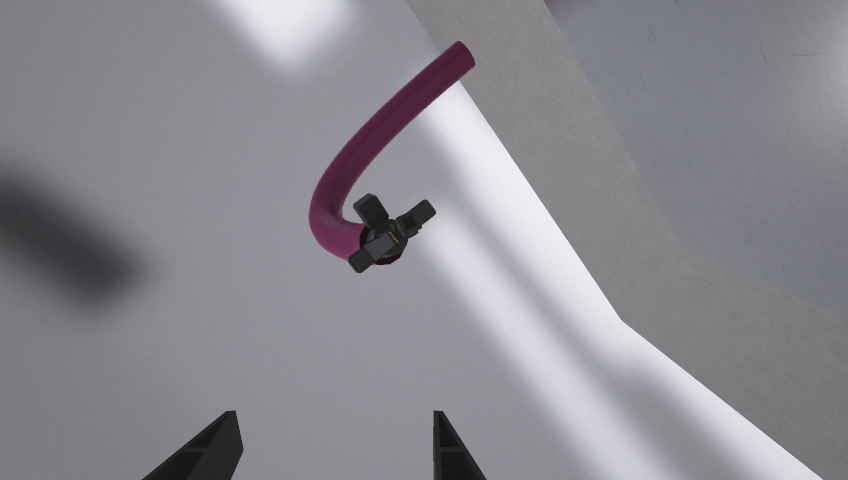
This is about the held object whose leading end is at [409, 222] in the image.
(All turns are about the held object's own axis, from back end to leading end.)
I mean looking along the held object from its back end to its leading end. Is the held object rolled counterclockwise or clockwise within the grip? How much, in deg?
Counterclockwise, 13.0°

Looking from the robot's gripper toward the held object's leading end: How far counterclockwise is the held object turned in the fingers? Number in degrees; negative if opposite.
+13.0

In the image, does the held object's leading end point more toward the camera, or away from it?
Toward
